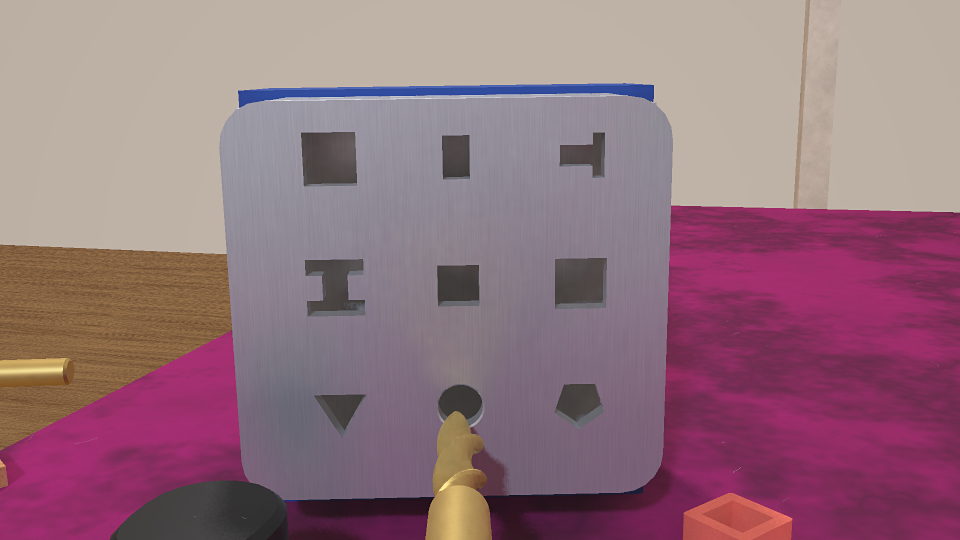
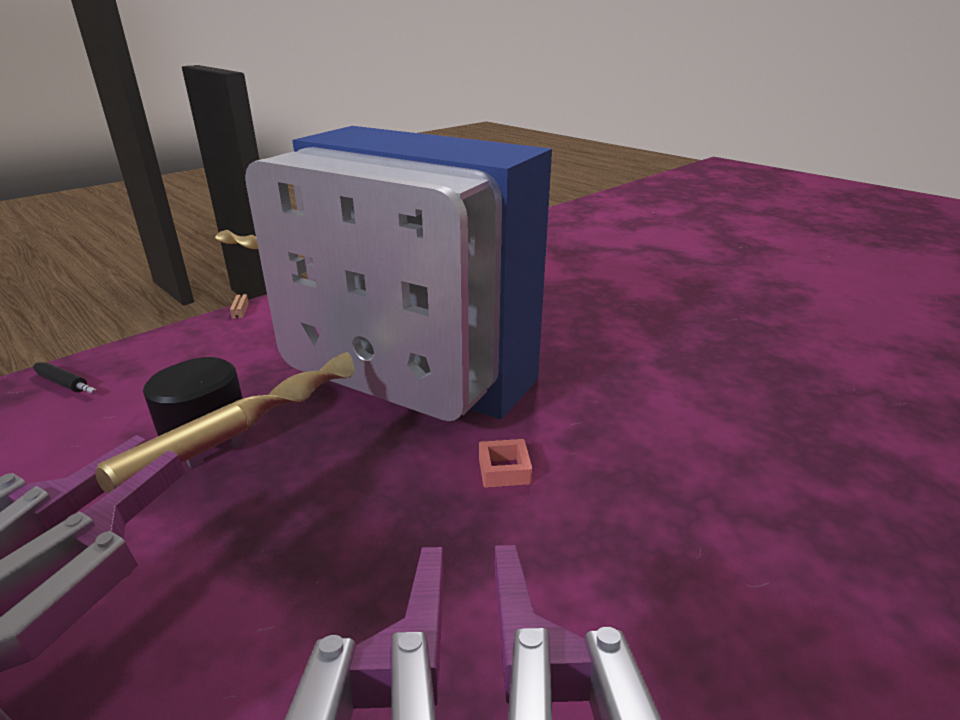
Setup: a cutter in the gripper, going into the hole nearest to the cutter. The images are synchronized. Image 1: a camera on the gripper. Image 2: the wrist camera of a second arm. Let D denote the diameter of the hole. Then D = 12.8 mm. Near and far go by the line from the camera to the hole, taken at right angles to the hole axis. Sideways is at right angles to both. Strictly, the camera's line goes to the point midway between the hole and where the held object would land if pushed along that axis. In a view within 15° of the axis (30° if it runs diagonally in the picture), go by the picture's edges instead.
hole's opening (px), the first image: (460, 406)
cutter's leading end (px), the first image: (460, 432)
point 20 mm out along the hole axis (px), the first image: (461, 433)
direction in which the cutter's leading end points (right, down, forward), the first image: [-0.01, -0.07, 1.00]
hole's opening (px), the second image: (363, 348)
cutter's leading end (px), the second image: (349, 363)
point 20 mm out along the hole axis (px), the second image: (336, 366)
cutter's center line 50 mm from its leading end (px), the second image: (271, 401)
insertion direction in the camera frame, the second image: [0.49, -0.44, 0.75]
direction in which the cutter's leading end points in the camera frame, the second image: [0.50, -0.32, 0.81]
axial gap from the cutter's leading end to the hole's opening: 11.0 mm
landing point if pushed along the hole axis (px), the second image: (363, 354)
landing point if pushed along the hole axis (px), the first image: (460, 417)
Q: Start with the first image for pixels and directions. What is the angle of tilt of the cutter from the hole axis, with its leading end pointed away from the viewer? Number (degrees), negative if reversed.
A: 8
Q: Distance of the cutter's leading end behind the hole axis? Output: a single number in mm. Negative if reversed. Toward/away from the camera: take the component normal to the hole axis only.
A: 3.3
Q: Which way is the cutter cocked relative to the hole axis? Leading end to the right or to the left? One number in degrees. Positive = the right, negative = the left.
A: 1
